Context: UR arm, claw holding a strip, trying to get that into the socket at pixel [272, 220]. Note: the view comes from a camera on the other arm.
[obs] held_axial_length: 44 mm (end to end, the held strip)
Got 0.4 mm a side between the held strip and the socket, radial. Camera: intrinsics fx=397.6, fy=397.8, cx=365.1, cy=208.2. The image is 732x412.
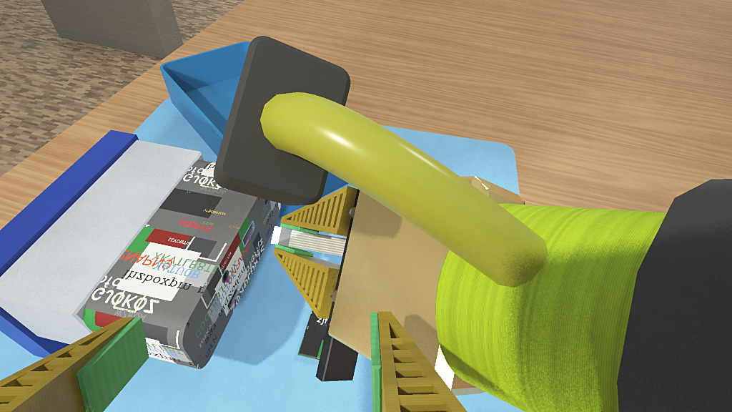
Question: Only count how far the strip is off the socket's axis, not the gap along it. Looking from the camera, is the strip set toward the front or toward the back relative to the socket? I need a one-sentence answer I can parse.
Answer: It is set toward the front.
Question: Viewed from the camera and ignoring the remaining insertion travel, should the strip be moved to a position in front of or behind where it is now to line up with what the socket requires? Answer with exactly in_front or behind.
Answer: behind
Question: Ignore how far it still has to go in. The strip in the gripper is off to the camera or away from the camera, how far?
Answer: To the camera, 22 mm.
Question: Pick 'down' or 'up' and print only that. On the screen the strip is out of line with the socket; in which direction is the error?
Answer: down
